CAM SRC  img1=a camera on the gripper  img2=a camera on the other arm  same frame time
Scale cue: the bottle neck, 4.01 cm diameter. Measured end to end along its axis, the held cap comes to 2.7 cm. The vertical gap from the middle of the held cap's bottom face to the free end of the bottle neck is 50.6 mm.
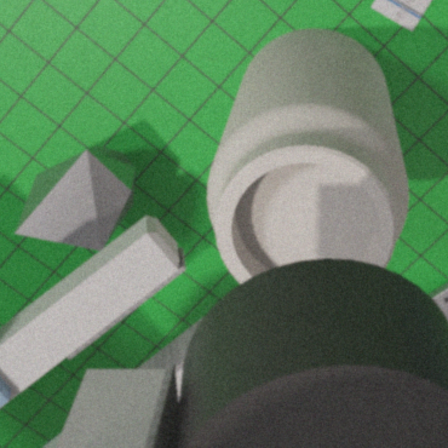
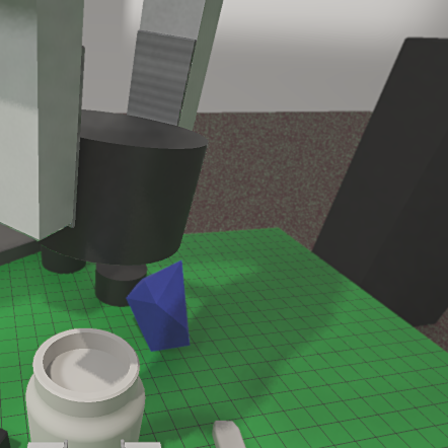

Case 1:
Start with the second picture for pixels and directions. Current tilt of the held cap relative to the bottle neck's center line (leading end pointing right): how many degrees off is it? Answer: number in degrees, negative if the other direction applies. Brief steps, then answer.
Leading end at [103, 229]
20 mm back along its center line: [113, 155]
If it were straight, that would be at [106, 156]
The difference has a component of 6.8 px right
At about 3.83 px/mm, that's 6.8 / 3.83 = 1.8 mm
Its back end leans asin(1.8 / 20) = 5° that way, so its leading end points left
Answer: -5

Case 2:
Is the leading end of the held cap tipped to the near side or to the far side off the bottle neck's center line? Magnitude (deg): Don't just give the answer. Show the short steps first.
Leading end at [103, 229]
20 mm back along its center line: [113, 155]
If it were straight, that would be at [106, 156]
The difference has a component of 1.1 px to the far side
At about 1.09 px/mm, that's 1.1 / 1.09 = 1.0 mm
Its back end leans asin(1.0 / 20) = 3° that way, so its leading end points to the near side
Answer: Near side, 3°
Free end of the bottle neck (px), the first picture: [306, 232]
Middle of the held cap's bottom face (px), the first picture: [322, 377]
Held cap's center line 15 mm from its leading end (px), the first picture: [330, 441]
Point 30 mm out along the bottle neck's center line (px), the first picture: [301, 302]
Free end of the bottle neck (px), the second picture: [86, 360]
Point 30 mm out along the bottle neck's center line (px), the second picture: [88, 292]
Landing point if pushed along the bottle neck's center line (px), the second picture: [97, 356]
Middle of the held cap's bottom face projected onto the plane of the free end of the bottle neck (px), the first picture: [324, 240]
